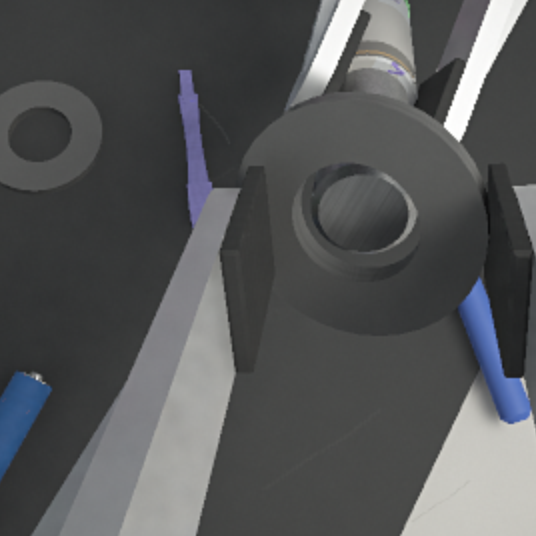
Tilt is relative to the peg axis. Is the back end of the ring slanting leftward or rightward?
It slants leftward.

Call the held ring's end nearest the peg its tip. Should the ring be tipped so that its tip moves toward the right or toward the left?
Its tip should move toward the left.

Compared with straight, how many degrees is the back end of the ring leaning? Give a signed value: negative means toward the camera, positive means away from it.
-4°

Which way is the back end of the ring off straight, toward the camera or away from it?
Toward the camera, by 4°.

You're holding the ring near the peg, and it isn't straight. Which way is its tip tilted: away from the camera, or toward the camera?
away

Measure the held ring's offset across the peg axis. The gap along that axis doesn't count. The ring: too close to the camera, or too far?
Too close

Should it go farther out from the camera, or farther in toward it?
Farther out from the camera, 3.3 mm.

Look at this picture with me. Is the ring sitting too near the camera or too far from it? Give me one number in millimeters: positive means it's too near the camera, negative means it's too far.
+3.3 mm
